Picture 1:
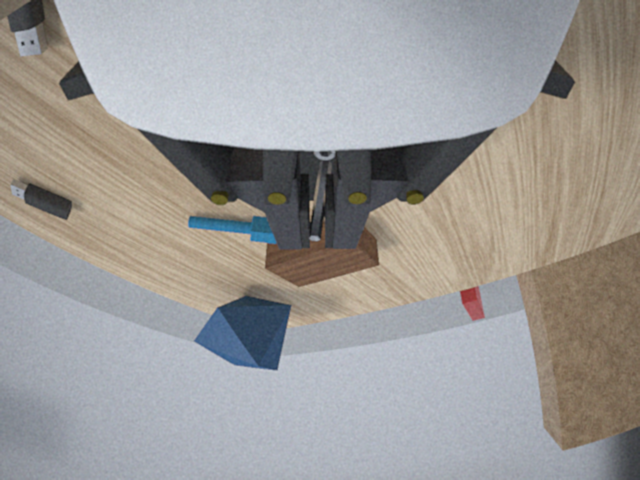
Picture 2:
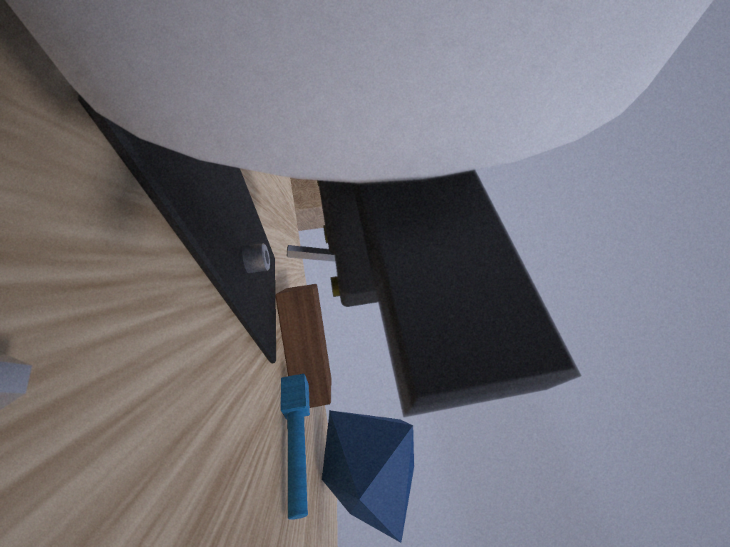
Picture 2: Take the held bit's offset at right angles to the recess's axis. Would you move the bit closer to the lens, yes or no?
No

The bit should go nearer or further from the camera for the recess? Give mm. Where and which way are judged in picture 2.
Further, 1.0 mm.

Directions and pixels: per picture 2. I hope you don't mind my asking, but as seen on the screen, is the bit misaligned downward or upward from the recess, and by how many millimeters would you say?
Upward, 0.9 mm

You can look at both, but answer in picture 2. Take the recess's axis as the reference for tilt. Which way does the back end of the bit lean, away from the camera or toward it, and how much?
Away from the camera, 5 degrees.

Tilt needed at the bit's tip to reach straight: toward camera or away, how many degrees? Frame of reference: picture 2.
Away, 5°

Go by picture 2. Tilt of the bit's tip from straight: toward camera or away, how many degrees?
Toward, 5°

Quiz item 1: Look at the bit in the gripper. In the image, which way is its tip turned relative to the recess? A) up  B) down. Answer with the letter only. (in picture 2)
A

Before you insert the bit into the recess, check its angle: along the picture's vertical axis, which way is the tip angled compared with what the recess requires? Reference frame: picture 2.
Up
